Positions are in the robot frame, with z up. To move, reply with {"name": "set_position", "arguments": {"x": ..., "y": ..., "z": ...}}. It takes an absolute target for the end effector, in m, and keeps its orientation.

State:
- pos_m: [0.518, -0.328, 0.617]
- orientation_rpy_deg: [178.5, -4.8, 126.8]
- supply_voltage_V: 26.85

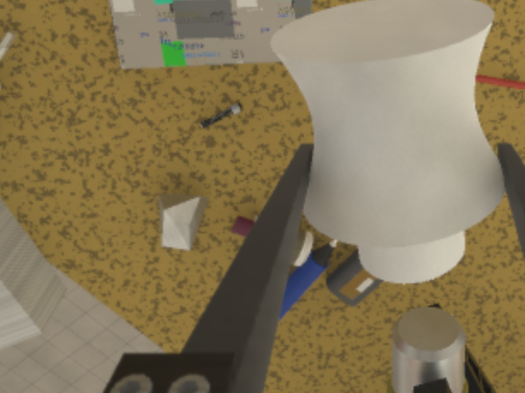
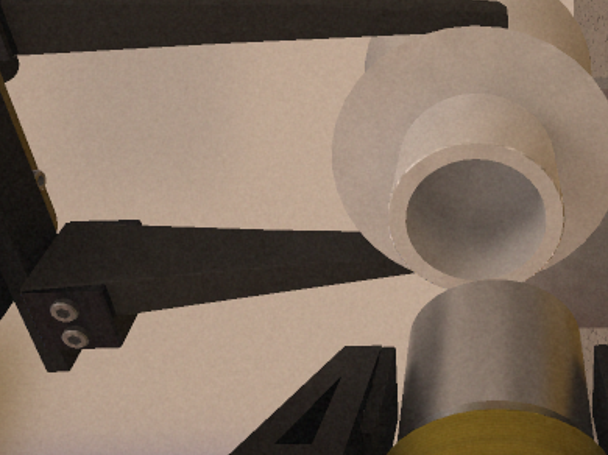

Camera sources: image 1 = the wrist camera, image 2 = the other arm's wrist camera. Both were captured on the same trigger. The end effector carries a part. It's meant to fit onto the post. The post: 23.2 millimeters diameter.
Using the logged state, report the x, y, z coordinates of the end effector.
[0.518, -0.328, 0.617]
